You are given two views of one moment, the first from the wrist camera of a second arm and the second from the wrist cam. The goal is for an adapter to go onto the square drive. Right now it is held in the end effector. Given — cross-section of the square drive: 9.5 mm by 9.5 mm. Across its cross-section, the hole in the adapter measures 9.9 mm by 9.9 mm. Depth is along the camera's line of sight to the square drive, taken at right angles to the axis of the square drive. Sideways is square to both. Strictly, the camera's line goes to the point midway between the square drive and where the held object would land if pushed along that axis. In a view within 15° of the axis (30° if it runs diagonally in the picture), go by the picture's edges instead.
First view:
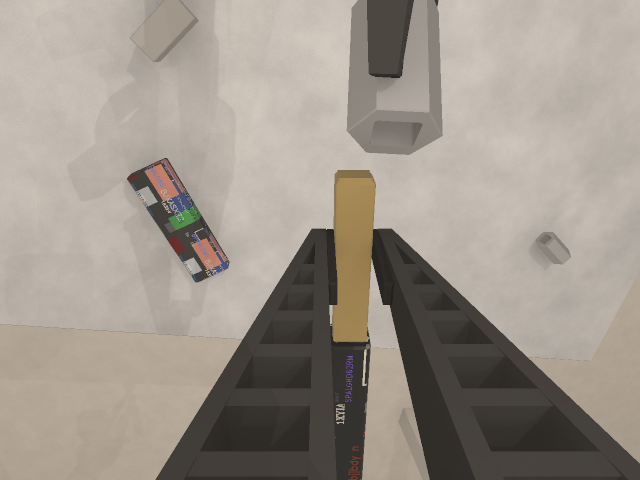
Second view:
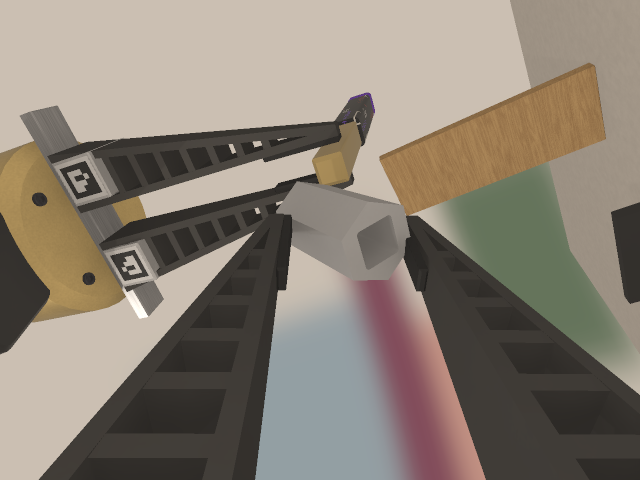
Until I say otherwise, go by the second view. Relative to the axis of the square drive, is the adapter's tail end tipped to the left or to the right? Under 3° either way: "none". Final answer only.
right
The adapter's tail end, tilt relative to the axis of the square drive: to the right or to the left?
right
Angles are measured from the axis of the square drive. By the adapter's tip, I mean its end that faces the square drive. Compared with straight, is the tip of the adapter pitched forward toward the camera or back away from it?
The tip is pitched back away from the camera.
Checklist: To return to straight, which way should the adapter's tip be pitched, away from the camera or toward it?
The tip should be pitched 29° toward the camera.
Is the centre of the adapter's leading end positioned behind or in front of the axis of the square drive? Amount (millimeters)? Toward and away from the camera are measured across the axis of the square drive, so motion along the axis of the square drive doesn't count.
11 mm behind
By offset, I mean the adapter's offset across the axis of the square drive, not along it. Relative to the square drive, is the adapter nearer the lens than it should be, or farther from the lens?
Farther
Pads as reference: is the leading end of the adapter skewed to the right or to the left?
left
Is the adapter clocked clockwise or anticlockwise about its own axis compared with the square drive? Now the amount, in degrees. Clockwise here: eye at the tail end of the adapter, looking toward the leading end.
1° clockwise
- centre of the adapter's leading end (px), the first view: (394, 134)
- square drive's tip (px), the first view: (354, 173)
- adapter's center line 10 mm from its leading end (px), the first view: (394, 94)
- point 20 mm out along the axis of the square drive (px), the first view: (357, 86)
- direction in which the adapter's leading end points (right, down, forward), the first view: [-0.05, 0.96, -0.28]
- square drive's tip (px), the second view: (329, 171)
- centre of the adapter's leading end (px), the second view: (307, 213)
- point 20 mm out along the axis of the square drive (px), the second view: (318, 194)
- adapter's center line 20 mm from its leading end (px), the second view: (345, 229)
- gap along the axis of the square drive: 11 mm
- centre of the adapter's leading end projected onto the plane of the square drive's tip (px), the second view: (314, 200)
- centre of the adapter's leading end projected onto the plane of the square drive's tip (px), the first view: (390, 183)
